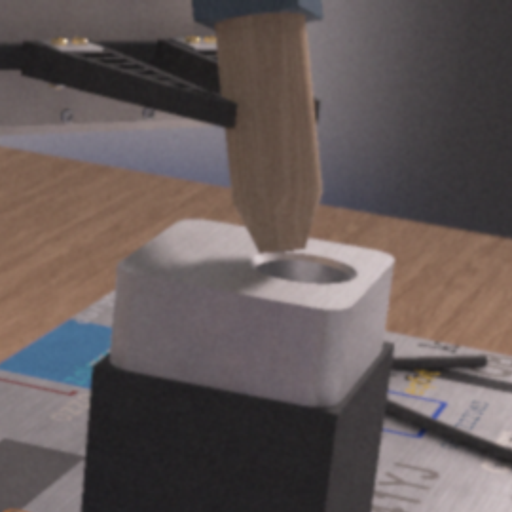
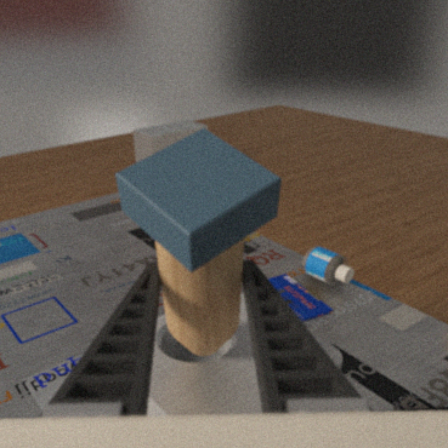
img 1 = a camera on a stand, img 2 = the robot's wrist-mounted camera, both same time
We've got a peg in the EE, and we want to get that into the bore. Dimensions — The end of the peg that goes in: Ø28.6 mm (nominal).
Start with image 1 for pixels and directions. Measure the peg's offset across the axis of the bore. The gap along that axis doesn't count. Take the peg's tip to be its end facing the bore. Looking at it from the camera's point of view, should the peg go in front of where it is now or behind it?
front

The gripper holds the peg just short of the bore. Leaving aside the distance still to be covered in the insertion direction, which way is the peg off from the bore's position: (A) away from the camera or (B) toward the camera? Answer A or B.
A

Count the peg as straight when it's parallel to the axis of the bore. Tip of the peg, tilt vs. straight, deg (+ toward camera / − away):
17°

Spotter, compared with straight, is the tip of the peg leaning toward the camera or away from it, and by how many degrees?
Toward the camera, 17°

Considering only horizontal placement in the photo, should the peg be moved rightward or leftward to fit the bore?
It should be moved rightward.

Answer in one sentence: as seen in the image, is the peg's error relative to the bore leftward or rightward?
Its error is leftward.

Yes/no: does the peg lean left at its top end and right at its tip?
yes

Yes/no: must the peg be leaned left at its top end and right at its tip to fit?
no

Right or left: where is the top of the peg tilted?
left
